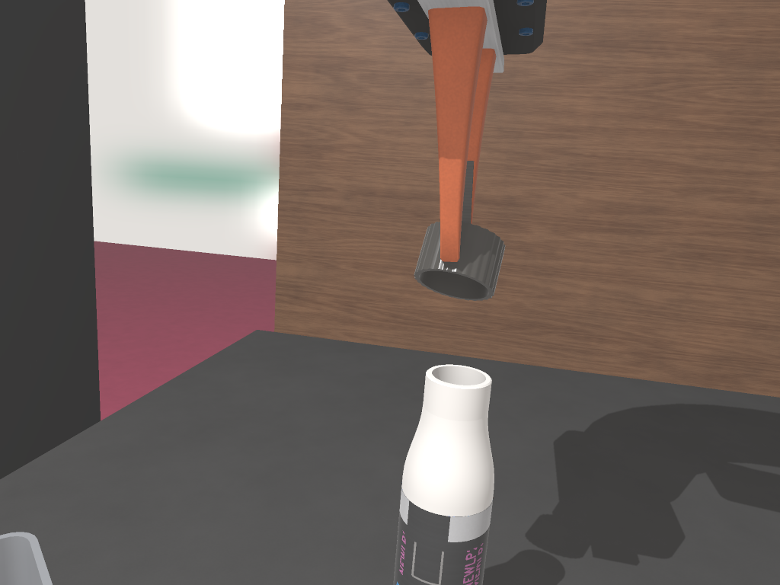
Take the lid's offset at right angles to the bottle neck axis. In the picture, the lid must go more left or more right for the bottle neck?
More right

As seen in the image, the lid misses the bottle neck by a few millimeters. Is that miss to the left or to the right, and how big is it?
To the left, 5 mm

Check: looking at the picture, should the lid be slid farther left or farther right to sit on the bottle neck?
Farther right

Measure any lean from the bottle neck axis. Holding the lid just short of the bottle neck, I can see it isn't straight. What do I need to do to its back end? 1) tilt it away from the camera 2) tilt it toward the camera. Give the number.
2

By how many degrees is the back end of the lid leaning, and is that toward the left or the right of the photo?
8°, toward the right.

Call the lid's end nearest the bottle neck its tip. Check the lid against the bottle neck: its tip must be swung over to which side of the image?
Right
